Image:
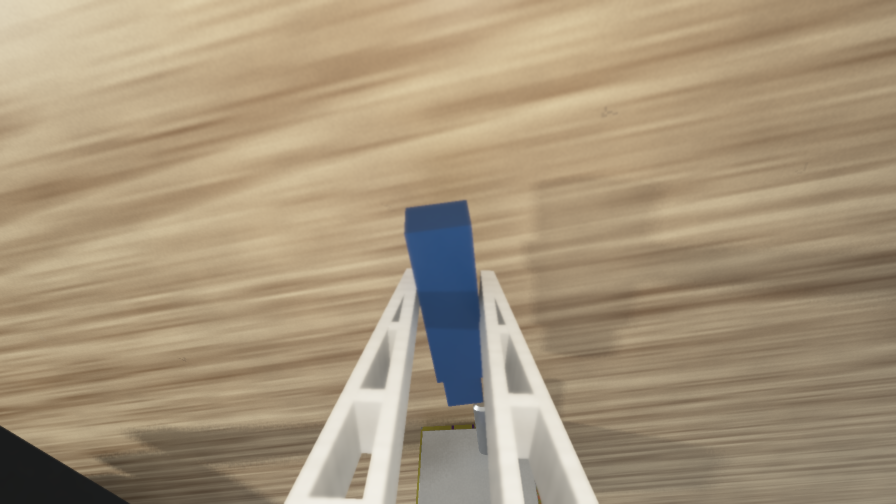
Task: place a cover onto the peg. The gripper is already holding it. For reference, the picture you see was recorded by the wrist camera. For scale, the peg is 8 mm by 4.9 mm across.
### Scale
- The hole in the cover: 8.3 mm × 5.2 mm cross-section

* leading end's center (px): (464, 393)
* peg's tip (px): (482, 404)
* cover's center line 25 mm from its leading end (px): (457, 347)
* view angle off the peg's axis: 32°
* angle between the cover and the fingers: 83°
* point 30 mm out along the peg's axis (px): (477, 356)
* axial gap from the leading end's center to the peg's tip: 21.3 mm
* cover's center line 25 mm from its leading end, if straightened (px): (457, 347)
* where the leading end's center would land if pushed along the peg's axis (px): (469, 425)

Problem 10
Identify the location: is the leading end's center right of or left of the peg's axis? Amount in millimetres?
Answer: 6.1 mm left

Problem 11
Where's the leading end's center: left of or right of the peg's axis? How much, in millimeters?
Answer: 6.1 mm left

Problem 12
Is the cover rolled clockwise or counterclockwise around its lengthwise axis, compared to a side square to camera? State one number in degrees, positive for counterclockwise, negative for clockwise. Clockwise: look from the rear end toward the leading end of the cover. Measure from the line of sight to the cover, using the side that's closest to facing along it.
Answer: -3

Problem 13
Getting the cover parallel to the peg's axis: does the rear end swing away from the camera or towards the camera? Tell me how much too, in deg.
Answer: 0°

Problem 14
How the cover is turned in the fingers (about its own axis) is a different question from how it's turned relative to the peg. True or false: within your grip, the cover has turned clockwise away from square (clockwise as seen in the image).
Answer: False

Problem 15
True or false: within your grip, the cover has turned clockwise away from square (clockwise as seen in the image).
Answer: False

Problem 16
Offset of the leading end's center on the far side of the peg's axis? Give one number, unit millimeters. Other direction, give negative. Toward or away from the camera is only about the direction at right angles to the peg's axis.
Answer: -8.3

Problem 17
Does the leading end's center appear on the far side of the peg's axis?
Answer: no

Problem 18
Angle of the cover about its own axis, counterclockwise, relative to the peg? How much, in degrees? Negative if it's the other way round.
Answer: 4

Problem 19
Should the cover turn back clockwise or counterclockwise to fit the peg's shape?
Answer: clockwise
